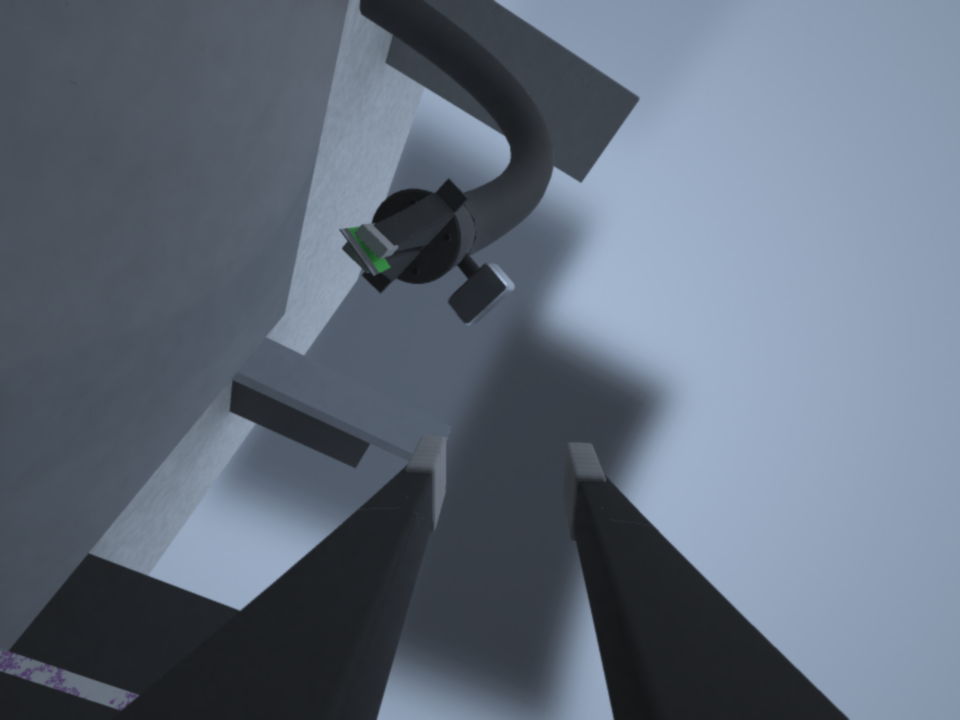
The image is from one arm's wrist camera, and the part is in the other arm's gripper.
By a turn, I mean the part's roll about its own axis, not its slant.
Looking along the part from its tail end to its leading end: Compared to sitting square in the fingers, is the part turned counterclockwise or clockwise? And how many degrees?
counterclockwise, 11°
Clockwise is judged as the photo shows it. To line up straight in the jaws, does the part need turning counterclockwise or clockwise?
counterclockwise
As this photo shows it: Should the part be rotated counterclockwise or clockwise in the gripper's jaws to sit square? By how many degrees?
counterclockwise, 11°
